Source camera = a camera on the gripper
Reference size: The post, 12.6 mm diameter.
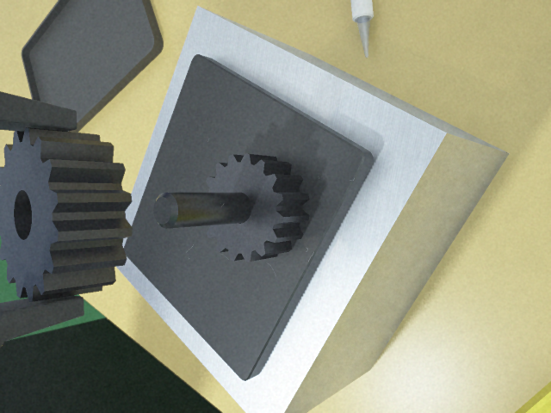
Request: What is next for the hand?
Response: Swing the gripped part's back end 7° to the near side, pivoting on its leading end. Move the gripped part 5.4 mm to the far side. Then guide it straight on.
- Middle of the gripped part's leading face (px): (92, 212)
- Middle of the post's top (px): (162, 210)
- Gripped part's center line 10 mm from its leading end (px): (56, 214)
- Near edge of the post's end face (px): (171, 210)
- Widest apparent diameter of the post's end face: 27 px
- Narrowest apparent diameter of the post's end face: 18 px
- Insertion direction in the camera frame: [0.60, -0.03, 0.80]
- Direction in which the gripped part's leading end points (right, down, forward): [0.69, -0.03, 0.73]
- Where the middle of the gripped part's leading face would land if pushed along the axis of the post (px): (172, 210)
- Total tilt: 7°
